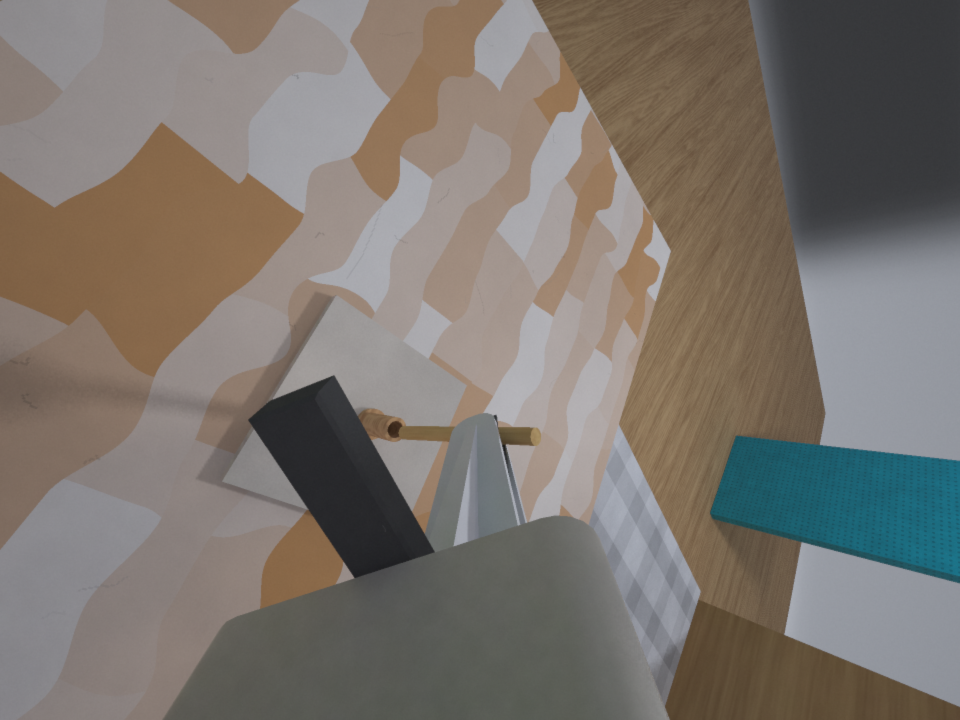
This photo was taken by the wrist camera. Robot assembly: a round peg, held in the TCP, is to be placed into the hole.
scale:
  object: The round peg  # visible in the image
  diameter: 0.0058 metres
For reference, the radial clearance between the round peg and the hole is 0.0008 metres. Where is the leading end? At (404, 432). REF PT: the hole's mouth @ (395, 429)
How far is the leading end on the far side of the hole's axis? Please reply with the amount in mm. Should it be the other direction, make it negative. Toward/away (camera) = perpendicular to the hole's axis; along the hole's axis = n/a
+1.4
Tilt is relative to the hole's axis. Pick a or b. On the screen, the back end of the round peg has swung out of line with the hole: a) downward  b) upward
b
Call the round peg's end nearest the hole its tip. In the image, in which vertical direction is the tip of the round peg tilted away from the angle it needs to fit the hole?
Down
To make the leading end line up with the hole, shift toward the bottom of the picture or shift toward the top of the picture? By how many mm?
Up, 0.4 mm
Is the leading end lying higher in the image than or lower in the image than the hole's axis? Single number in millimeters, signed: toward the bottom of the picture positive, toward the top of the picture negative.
+0.4
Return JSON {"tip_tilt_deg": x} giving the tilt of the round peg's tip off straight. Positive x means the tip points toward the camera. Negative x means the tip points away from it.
{"tip_tilt_deg": 5}
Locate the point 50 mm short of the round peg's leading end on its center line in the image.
(492, 435)
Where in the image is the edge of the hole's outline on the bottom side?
(393, 437)
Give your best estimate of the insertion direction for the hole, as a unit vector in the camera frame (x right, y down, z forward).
[-0.66, 0.02, 0.76]
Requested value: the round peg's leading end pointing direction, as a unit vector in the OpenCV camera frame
[-0.74, 0.10, 0.67]
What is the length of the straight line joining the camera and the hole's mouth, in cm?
18.1 cm
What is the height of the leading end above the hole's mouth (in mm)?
5.4 mm
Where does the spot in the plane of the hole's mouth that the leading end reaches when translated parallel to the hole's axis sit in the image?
(397, 431)
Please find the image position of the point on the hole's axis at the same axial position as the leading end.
(401, 431)
